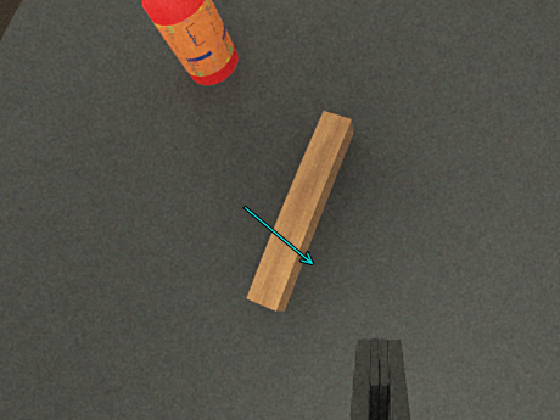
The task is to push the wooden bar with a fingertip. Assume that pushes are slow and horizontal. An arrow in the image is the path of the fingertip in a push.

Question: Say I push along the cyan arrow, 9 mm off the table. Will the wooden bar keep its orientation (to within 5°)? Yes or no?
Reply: No
